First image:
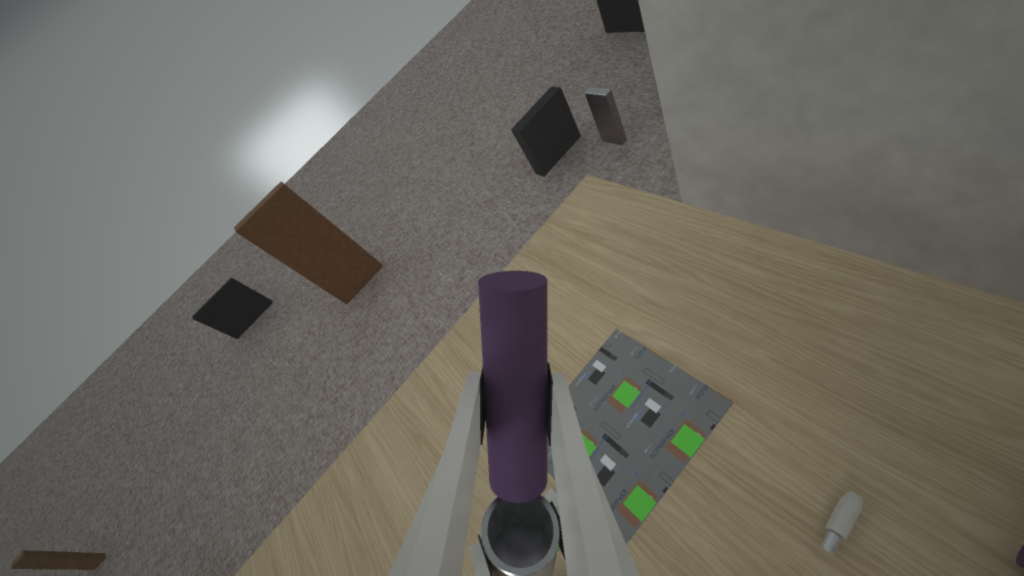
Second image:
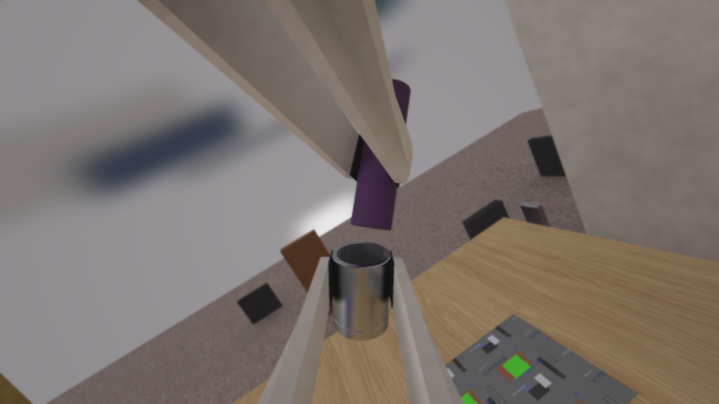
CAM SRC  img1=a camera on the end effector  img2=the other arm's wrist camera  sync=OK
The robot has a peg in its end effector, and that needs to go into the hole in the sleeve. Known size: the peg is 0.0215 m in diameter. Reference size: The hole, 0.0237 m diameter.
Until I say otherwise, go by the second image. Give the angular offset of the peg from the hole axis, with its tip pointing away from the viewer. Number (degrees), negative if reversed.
-23
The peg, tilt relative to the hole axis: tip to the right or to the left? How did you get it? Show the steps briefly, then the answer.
Tip at (370,227)
30 mm back along its center line: (379,171)
If it were straight, that would be at (371,169)
The difference has a component of 8.3 px to the right
At about 1.96 px/mm, that's 8.3 / 1.96 = 4.2 mm
Its tail end leans asin(4.2 / 30) = 8° that way, so its tip points to the left
=> left
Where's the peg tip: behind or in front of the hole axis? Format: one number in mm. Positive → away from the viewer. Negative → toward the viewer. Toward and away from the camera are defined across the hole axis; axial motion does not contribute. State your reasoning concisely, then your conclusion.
The second image: tip at (370,227), hole at (361,253)
The first image: tip at (518,479), hole at (520,528)
Let g be the gap along the axis, d the offset away from the second image's camera, and s the offset to the right in the second image
s ≈ 4.6 mm
In the second image it looks 13.3 mm out along the axis: 0.9 g + 0.43 d - 0.01 s = 13.3
In the first image it looks 15.8 mm out along the axis: 0.28 g + 0.89 d + 0.35 s = 15.8
Solving: g = 8.5 mm, d = 13.3 mm
=> 13.3
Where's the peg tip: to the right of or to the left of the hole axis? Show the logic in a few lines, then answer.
Tip at (370,227), hole at (361,253)
Gap along the axis ≈ 8.5 mm
Pushed straight in, it lands at (370,242)
Its miss has a component of 9.1 px to the right
Scale that way ≈ 1.99 px/mm
Offset = 9.1 / 1.99 = 4.6 mm
=> right
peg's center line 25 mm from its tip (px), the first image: (516,421)
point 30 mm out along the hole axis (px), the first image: (520,497)
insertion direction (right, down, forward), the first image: [0.02, 0.73, 0.68]
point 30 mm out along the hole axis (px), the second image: (361,192)
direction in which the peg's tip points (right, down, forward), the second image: [-0.15, 0.98, -0.13]
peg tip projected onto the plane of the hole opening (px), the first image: (518,488)
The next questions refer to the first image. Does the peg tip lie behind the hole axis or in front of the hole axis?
behind
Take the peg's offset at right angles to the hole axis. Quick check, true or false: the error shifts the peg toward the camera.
False
